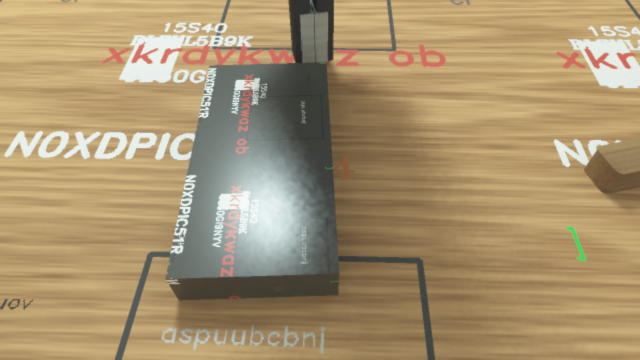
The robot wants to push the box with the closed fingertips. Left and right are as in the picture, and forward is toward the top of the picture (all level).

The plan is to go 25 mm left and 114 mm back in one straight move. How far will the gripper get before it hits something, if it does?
About 15 mm
